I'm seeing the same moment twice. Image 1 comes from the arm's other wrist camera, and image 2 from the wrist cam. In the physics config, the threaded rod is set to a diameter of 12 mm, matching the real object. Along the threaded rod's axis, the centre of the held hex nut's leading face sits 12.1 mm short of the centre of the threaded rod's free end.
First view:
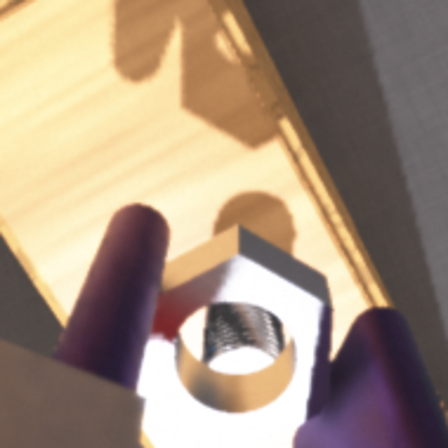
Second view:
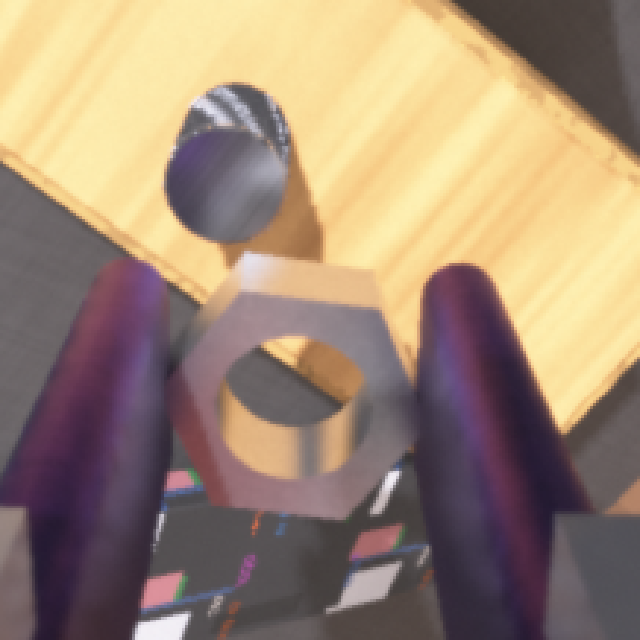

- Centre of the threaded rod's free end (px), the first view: (244, 389)
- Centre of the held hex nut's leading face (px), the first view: (236, 320)
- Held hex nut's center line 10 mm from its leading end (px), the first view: (235, 358)
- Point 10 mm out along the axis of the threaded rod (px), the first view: (244, 427)
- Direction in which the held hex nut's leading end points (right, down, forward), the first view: [0.00, -0.38, 0.93]
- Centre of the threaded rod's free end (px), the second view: (225, 186)
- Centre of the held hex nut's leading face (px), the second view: (294, 362)
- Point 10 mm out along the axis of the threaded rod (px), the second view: (218, 216)
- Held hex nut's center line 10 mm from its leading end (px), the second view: (294, 408)
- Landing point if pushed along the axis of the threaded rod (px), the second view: (294, 314)
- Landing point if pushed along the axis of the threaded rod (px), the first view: (236, 282)
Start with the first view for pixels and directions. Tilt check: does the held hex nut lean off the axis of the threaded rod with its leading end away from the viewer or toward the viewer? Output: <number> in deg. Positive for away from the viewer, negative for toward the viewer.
0
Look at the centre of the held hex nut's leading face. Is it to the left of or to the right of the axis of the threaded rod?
Left
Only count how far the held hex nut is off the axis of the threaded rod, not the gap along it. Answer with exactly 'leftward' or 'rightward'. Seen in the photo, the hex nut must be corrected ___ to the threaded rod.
rightward
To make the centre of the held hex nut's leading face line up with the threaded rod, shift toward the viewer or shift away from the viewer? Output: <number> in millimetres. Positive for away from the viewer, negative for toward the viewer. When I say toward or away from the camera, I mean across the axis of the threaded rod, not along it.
+14.4
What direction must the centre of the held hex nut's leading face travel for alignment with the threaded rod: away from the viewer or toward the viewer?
Away
